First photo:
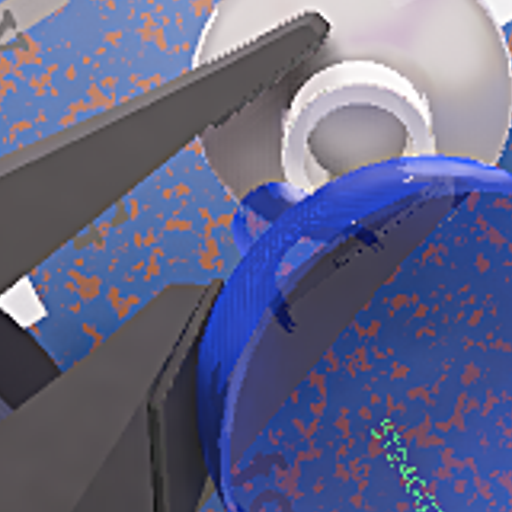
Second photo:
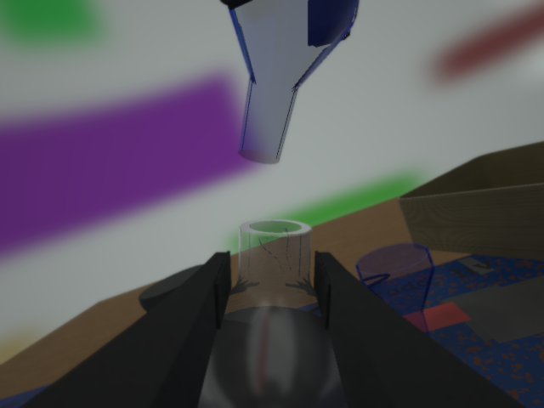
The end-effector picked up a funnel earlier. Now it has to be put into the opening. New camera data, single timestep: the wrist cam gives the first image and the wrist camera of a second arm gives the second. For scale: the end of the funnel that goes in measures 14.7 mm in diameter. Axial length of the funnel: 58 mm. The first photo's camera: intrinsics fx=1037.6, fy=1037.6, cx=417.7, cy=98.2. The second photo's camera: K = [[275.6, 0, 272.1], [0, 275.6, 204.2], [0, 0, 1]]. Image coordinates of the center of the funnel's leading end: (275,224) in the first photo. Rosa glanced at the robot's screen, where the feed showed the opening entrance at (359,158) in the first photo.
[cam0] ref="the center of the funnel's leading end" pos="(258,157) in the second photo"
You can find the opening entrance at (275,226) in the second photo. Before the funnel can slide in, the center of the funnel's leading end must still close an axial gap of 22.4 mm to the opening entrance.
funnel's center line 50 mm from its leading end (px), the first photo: (421,376)

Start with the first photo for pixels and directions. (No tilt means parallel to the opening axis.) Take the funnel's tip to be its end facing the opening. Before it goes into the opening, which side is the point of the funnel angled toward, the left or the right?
It's angled toward the left.

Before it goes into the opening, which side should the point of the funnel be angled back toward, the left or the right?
It should be angled back toward the right.
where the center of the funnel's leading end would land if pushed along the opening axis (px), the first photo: (283,175)

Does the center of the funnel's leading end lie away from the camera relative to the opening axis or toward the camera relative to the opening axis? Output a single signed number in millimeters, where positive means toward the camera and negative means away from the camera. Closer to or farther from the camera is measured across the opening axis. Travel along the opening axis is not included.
-3.3

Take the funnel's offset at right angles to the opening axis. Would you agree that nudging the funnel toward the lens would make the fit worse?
No
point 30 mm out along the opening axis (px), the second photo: (277,134)
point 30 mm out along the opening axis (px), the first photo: (365,223)

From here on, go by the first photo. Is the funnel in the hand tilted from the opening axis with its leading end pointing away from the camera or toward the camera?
away

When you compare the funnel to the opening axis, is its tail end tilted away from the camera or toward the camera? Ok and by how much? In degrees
toward, 3 degrees
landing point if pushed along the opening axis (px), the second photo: (257,234)

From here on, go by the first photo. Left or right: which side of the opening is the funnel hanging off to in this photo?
left

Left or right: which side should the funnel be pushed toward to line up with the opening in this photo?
right
